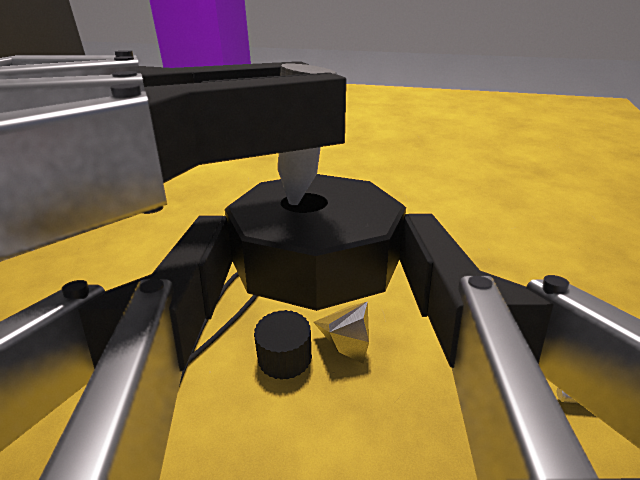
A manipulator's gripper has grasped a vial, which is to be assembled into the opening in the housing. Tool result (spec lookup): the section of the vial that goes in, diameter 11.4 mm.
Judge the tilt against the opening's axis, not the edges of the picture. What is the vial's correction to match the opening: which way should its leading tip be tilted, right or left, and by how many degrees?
Right, 8 degrees
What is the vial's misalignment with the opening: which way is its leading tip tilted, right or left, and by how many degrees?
Left, 8 degrees
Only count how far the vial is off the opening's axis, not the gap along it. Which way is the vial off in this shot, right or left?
It's off to the left.
